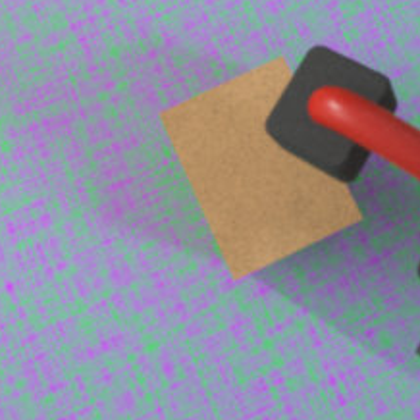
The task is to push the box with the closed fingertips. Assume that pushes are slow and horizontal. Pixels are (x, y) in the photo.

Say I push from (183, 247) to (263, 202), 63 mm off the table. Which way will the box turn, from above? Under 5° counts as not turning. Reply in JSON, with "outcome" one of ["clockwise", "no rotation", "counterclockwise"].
{"outcome": "counterclockwise"}
